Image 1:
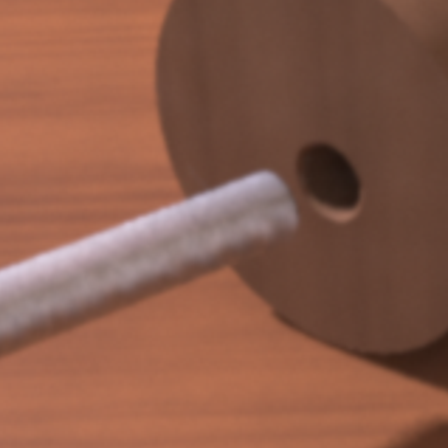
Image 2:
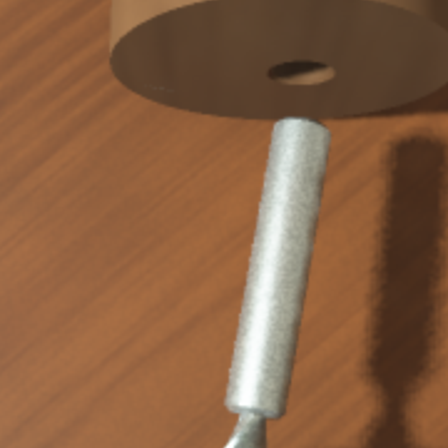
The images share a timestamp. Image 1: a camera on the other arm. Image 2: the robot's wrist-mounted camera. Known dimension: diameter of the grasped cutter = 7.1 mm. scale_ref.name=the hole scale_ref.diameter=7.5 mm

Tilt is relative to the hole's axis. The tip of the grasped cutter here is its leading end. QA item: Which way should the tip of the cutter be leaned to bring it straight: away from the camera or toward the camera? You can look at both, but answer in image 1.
The tip should be leaned 6° away from the camera.
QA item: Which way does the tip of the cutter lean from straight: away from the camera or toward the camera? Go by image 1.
The tip leans 6° toward the camera.
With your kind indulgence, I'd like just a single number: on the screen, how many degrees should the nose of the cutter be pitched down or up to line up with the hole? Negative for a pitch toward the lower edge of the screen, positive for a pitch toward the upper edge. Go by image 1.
+9°
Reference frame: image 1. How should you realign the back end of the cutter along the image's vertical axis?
Tilt it down
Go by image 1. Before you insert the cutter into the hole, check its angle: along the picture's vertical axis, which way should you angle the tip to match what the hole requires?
Up
